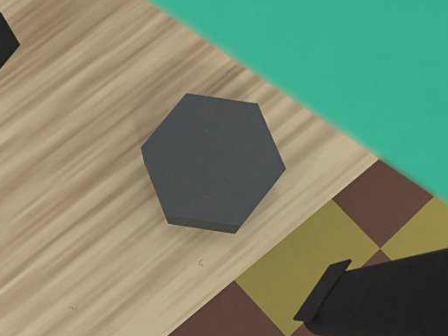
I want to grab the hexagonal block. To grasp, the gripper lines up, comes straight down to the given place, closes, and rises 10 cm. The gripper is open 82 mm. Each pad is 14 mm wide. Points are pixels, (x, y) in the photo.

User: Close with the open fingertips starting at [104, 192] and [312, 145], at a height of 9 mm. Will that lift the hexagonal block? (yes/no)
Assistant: yes
